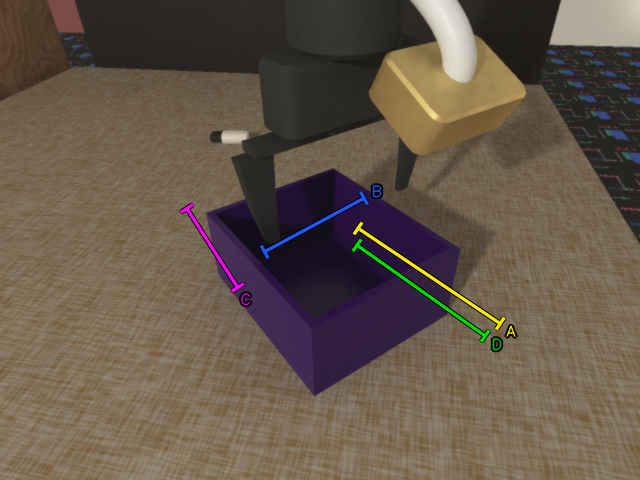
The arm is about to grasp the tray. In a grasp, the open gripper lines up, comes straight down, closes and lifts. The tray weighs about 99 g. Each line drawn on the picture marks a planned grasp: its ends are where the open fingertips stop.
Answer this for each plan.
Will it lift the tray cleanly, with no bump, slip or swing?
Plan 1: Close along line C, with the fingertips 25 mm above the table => No
